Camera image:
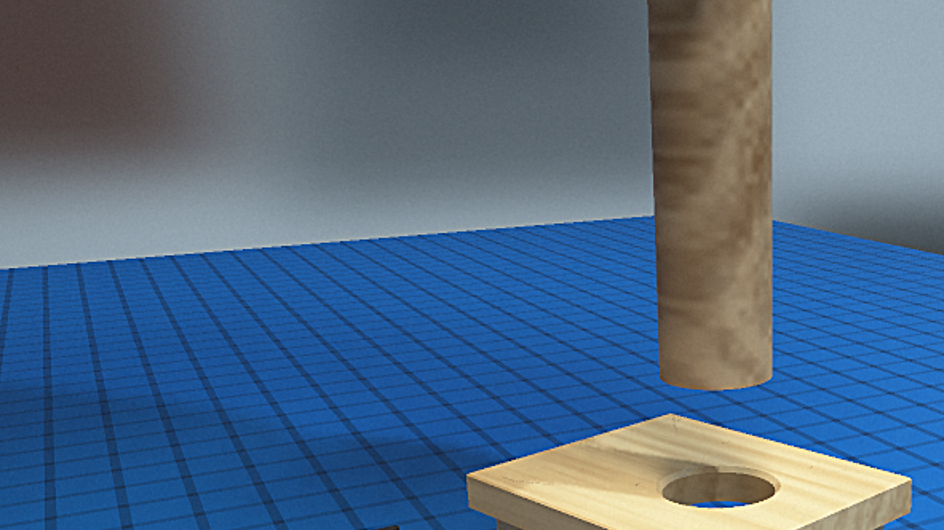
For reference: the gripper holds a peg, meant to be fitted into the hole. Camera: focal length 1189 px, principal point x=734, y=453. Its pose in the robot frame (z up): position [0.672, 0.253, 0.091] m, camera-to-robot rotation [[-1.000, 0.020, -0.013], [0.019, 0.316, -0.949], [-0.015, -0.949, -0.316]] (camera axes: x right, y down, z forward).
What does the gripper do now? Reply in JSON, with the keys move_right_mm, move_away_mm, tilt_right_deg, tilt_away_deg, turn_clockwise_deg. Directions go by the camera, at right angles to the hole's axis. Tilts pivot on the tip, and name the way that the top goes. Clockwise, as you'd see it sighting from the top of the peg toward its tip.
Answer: {"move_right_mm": 0.0, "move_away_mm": 0.1, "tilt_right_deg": 0, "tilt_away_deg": 0, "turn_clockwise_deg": 0}
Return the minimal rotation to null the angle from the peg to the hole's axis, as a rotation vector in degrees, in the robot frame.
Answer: [0, 0, 0]
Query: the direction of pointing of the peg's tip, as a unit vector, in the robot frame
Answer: [0.00, 0.00, -1.00]
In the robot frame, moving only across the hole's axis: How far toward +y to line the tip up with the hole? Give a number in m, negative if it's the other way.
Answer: -0.0001
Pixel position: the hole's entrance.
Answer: x=718, y=485
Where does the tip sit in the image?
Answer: x=716, y=375
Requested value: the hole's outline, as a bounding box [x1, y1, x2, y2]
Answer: [662, 467, 775, 506]
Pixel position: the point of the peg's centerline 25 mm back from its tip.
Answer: x=713, y=240
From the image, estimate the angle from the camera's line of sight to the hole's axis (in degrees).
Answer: 70
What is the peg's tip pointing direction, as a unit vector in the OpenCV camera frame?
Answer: [0.01, 0.95, 0.32]
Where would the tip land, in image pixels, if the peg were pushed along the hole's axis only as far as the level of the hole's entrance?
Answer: x=718, y=486
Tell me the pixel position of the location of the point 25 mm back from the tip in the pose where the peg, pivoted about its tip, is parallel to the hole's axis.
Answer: x=713, y=240
